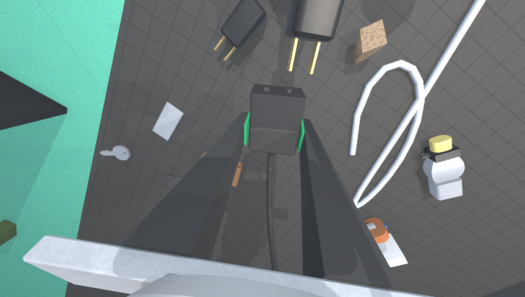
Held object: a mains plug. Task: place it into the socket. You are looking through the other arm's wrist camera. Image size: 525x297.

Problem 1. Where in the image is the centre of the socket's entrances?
[278, 90]
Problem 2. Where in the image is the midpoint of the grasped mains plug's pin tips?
[299, 72]
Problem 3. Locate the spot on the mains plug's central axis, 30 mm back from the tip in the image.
[313, 10]
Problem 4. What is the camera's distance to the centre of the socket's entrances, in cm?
10.5 cm
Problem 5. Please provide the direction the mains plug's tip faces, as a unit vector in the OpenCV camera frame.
[-0.14, 0.86, 0.48]
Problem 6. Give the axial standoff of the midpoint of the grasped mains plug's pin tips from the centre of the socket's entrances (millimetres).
7.4 mm
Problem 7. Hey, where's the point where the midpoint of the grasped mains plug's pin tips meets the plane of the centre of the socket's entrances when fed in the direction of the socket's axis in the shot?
[297, 85]
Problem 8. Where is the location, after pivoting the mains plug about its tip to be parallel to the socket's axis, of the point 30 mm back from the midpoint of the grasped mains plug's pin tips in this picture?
[310, 9]
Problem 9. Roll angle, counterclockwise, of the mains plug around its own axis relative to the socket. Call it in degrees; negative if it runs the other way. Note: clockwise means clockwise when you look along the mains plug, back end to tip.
8
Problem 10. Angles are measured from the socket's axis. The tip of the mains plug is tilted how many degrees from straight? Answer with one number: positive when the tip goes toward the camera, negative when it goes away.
+4°
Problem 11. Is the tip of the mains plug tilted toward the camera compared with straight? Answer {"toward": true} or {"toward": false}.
{"toward": true}
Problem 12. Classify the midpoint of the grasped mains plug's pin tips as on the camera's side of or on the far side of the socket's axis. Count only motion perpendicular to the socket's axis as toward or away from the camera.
far side
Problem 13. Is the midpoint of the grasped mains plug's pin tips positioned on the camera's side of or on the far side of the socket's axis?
far side
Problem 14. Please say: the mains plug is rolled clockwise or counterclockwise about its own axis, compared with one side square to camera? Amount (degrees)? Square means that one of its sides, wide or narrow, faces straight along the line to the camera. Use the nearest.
counterclockwise, 17 deg
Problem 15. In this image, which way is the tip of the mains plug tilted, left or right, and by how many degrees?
Left, 3 degrees
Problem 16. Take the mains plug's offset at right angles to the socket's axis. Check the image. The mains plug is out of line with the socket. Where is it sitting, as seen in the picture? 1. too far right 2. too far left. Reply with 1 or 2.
1
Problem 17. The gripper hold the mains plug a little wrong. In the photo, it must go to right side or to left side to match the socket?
Left side
